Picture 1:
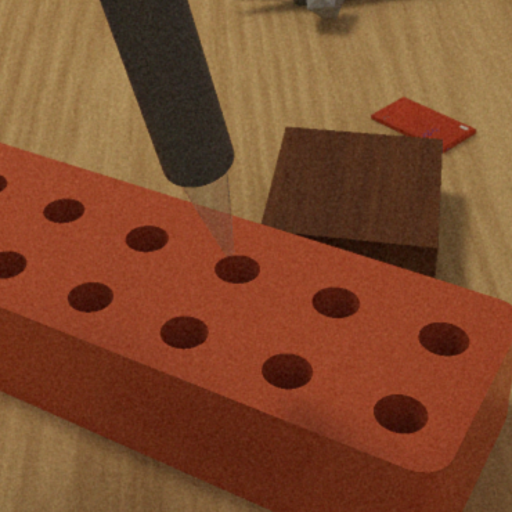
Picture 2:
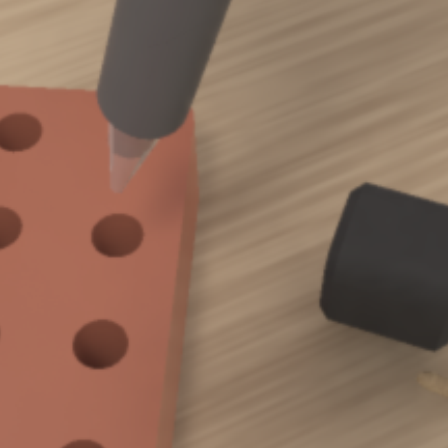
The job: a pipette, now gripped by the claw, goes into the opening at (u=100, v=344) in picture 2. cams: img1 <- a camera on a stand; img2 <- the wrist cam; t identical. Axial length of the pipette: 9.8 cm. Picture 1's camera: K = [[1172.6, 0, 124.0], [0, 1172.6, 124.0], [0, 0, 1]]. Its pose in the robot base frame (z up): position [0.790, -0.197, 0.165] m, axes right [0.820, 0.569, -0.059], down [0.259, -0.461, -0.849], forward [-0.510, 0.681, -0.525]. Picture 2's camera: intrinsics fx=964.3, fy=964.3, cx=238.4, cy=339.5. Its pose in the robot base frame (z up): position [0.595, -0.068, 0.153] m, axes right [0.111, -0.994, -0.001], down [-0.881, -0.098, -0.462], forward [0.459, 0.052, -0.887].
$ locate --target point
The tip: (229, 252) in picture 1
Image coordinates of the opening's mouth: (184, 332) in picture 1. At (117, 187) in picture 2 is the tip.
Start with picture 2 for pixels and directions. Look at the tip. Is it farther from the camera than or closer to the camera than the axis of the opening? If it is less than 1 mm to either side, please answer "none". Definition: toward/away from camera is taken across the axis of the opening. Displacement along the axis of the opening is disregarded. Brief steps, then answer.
Picture 2: tip at (117, 187), opening at (100, 344)
Picture 1: tip at (229, 252), opening at (184, 332)
Let g be the gap along the axis, d the offset away from picture 2's camera, and s the offset to the right in picture 2
s ≈ 9.3 mm
In picture 2 it looks 25.3 mm out along the axis: 0.48 g + 0.88 d - 0.05 s = 25.3
In picture 1 it looks 15.6 mm out along the axis: 0.74 g - 0.15 d - 0.65 s = 15.6
Solving: g = 31.7 mm, d = 12.0 mm
=> Farther
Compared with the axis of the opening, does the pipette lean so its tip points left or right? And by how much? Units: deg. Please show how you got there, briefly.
Tip at (117, 187)
30 mm back along its center line: (147, 86)
If it were straight, that would be at (93, 63)
The difference has a component of 46.4 px right
At about 6.87 px/mm, that's 46.4 / 6.87 = 6.8 mm
Its rear end leans asin(6.8 / 30) = 13° that way, so its tip points left
=> 13° left
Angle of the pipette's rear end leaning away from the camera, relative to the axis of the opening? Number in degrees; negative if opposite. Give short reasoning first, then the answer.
Tip at (117, 187)
30 mm back along its center line: (147, 86)
If it were straight, that would be at (93, 63)
The difference has a component of 26.5 px closer to the camera
At about 5.23 px/mm, that's 26.5 / 5.23 = 5.1 mm
Its rear end leans asin(5.1 / 30) = 10° that way, so its tip points farther from the camera
=> -10
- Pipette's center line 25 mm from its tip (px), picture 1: (200, 167)
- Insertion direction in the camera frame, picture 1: [0.06, 0.85, 0.53]
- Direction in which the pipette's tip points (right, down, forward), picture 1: [0.27, 0.71, 0.65]
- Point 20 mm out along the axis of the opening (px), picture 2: (86, 292)
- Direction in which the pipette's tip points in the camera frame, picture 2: [-0.26, 0.35, 0.90]
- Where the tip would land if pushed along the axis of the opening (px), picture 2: (134, 281)
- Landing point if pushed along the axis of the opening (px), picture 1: (231, 367)
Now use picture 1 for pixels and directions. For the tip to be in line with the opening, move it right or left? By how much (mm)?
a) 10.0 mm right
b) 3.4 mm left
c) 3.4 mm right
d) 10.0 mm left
d
